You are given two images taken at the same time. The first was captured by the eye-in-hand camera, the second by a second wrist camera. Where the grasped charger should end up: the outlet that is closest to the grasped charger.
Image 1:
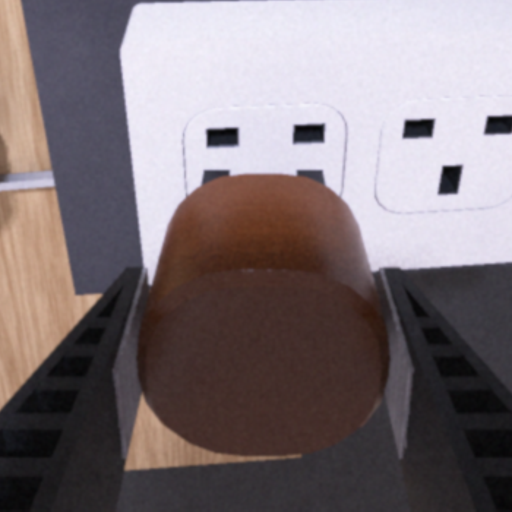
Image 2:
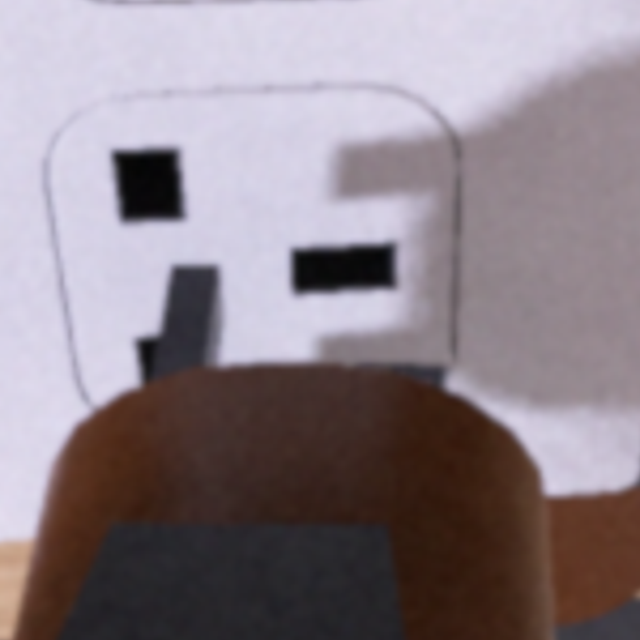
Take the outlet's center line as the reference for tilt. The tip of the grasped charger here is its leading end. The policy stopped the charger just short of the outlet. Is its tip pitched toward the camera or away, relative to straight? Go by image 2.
Its tip is pitched toward the camera.

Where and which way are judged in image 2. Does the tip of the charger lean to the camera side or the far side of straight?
It leans to the camera side, by 5.4°.

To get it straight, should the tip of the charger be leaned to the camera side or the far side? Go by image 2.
Lean it 5.4° to the far side.

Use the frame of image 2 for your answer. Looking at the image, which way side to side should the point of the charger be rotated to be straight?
Left

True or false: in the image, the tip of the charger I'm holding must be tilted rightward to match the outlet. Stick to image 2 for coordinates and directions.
False

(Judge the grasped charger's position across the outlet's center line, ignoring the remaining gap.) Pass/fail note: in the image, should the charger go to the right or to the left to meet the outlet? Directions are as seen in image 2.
To the left

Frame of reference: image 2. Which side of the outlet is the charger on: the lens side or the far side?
the far side

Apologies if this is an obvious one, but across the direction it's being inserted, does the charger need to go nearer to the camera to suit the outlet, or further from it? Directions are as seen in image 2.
nearer

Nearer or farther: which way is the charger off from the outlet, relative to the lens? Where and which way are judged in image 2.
Farther
